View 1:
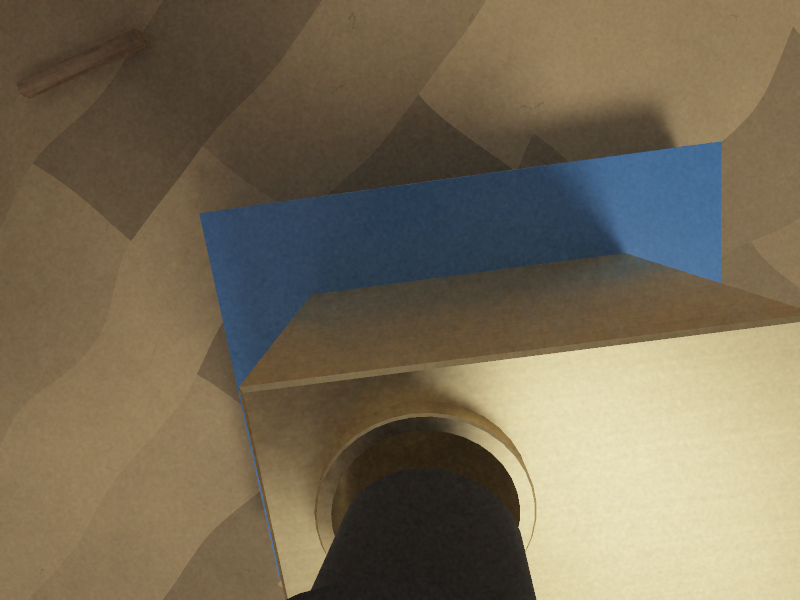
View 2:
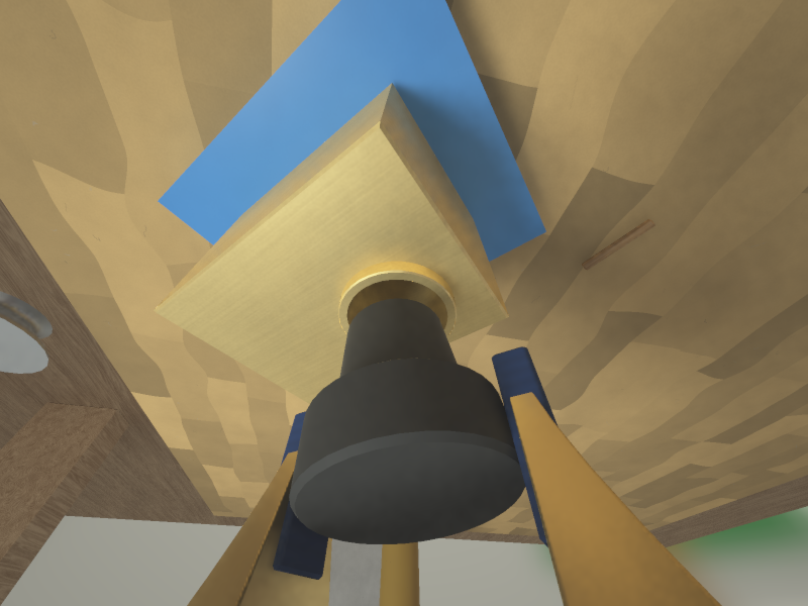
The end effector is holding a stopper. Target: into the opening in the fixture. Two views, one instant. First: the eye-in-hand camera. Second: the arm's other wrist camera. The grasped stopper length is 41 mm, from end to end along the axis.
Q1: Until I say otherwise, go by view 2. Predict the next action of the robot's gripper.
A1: Tilt the stopper's tail end 5° left and 5° farther from the camera, pivoting on its leading end. Then slide it straight in.
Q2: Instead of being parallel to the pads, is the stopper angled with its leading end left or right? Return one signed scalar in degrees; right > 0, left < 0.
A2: -7
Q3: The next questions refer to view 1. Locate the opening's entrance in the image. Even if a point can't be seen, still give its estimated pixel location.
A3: [425, 517]
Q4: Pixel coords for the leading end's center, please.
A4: [429, 550]
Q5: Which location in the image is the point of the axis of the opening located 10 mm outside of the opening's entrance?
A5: [429, 563]
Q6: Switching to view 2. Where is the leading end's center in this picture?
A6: [395, 337]
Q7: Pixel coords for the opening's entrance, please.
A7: [397, 319]
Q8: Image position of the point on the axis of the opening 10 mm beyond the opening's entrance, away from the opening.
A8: [396, 345]
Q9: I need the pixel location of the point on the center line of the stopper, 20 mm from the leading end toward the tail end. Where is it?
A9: [402, 397]
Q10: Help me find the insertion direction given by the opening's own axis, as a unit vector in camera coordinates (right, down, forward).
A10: [0.01, -0.66, 0.75]
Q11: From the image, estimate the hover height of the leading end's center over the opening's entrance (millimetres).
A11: 7.0
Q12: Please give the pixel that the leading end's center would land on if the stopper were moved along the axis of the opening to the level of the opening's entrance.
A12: [396, 319]
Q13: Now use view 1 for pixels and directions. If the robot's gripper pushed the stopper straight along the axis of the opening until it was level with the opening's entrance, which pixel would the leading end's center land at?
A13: [427, 518]
